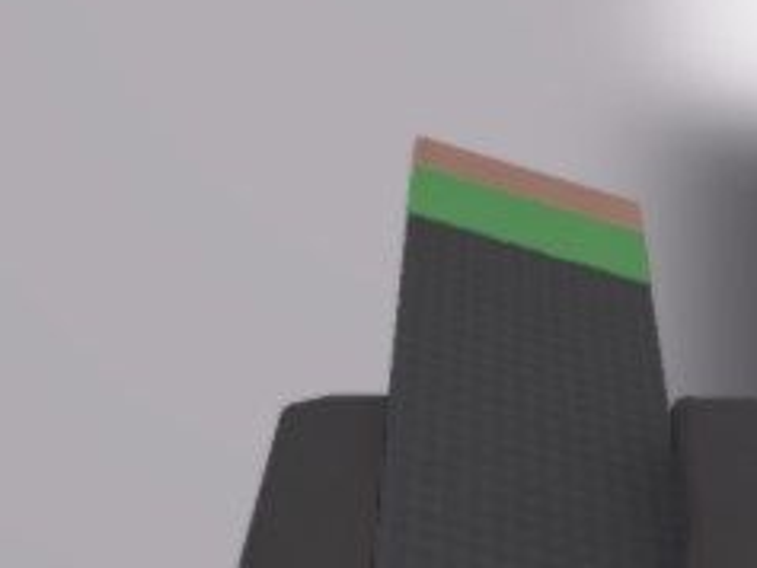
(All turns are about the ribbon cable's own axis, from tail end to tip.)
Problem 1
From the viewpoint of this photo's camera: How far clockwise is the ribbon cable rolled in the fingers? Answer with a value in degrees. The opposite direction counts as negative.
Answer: 19

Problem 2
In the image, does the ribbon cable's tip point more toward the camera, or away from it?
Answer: Away
